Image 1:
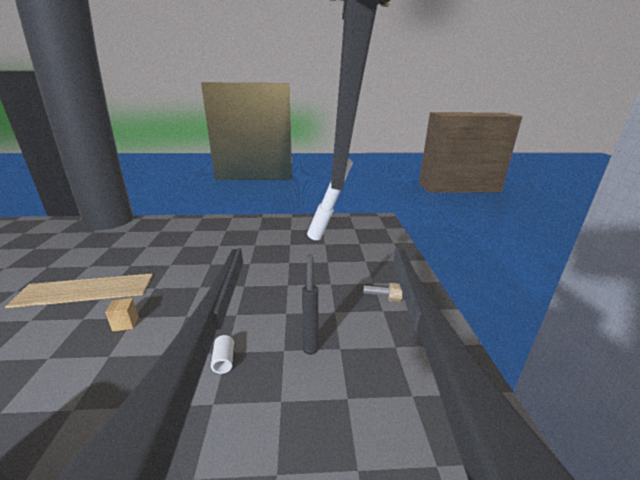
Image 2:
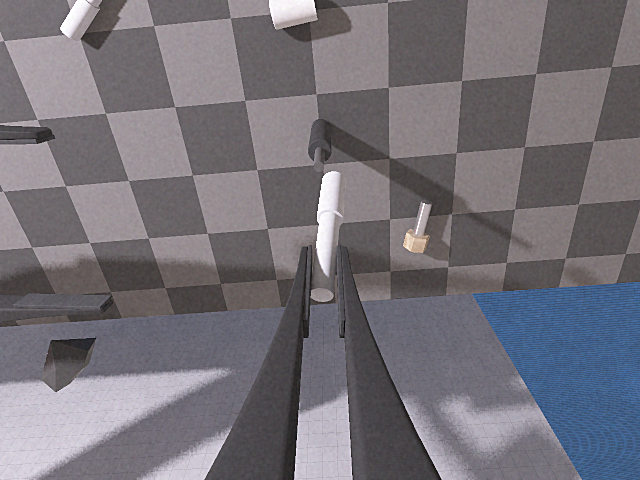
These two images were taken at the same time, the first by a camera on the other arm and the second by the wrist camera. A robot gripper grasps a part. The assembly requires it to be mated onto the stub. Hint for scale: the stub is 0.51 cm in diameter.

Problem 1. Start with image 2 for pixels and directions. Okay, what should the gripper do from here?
Tilt the part's tail end 5° right and 20° towards the camera, pivoting on its leading end. Move the part 7.0 mm left and 2.6 mm towards the camera. Then push it straight on.
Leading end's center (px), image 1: (314, 235)
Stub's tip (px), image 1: (310, 255)
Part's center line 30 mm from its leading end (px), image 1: (329, 200)
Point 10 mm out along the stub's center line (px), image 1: (310, 243)
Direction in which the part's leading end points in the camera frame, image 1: [-0.35, 0.78, 0.51]
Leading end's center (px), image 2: (334, 180)
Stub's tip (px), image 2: (318, 166)
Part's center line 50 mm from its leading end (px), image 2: (324, 270)
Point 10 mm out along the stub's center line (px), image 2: (318, 173)
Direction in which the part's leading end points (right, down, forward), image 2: [0.09, -0.73, 0.68]
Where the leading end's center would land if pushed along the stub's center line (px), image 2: (333, 172)
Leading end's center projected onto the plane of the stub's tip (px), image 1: (314, 251)
